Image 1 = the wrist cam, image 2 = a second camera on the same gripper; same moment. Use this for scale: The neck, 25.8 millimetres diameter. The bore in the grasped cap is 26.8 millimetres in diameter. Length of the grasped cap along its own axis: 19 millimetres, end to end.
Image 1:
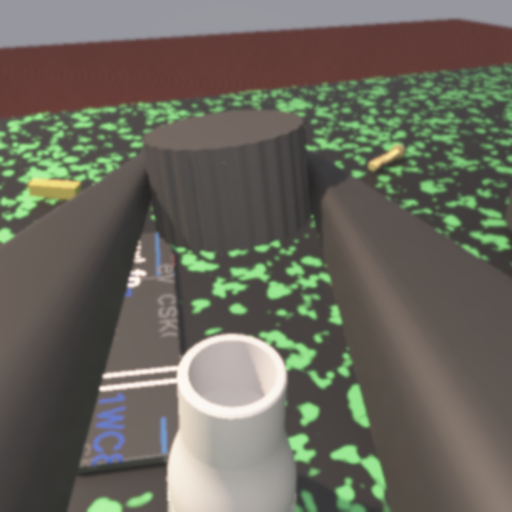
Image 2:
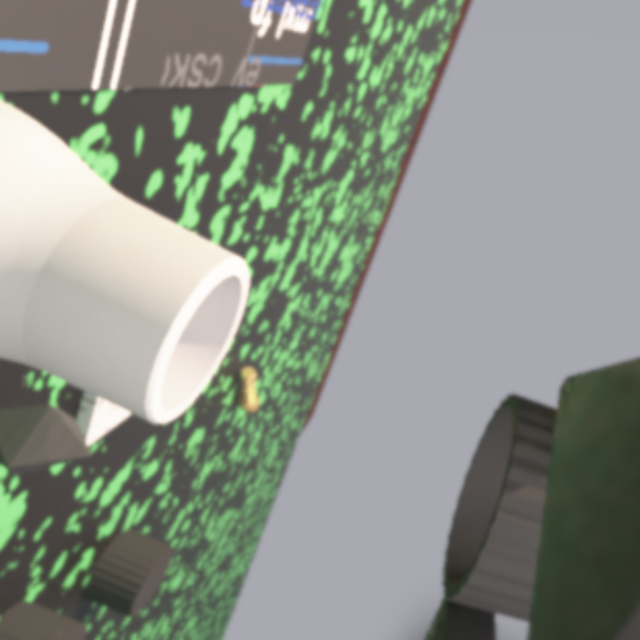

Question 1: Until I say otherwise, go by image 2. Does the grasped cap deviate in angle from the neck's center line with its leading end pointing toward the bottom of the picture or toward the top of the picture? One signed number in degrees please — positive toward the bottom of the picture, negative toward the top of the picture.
+9

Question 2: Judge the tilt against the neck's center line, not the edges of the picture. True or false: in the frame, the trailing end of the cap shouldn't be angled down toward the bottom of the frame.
False

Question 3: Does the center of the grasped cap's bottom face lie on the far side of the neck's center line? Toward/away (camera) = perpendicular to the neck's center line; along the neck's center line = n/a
no

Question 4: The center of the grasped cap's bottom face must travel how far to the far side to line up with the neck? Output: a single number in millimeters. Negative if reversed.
+4.2

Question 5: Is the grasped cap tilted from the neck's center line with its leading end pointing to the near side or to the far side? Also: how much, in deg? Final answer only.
near side, 3°

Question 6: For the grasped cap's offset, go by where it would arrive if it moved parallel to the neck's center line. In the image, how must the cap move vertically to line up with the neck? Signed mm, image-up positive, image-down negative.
+2.0 mm

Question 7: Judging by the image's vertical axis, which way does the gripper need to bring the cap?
Up
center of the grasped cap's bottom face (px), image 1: [233, 217]
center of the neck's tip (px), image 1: [232, 371]
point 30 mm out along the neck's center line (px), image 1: [232, 262]
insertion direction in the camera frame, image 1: [0.00, 0.94, 0.35]
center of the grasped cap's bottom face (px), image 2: [478, 494]
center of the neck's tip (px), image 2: [203, 343]
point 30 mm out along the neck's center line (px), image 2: [398, 440]
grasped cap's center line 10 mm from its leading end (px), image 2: [541, 514]
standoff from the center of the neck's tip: 43.5 mm
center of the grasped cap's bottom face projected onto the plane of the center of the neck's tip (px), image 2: [188, 351]
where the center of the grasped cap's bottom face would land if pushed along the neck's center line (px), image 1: [233, 386]
